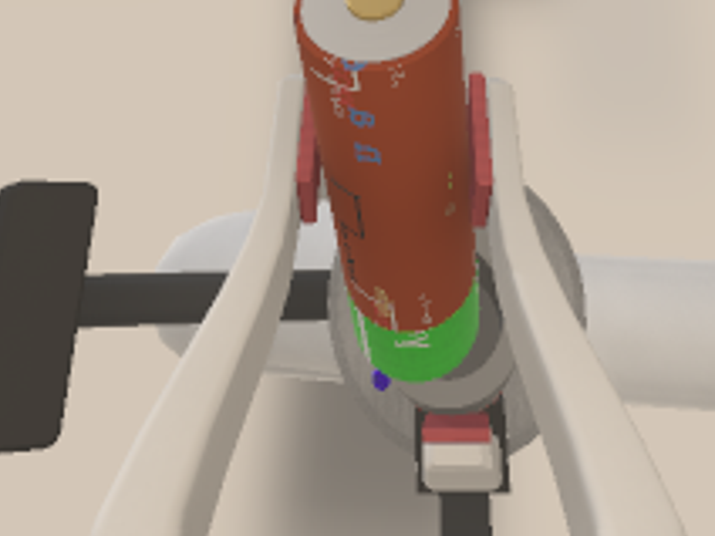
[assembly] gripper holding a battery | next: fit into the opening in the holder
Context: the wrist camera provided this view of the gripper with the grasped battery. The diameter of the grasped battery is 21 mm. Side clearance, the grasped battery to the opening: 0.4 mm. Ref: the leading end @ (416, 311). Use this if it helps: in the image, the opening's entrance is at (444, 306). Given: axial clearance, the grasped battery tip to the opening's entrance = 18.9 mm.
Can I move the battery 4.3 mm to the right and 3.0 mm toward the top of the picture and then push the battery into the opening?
No. Tilt the battery's tail end 21° toward the bottom of the picture, pivoting on its leading end. Then make that move, and slide it straight in.
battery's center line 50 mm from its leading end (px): (389, 108)
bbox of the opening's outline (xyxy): [386, 240, 504, 379]
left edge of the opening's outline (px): (386, 307)
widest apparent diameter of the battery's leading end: 135 px
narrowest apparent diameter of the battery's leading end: 126 px
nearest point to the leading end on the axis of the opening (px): (441, 289)
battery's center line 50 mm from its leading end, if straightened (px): (393, 250)
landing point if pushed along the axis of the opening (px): (422, 326)
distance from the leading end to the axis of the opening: 5.3 mm
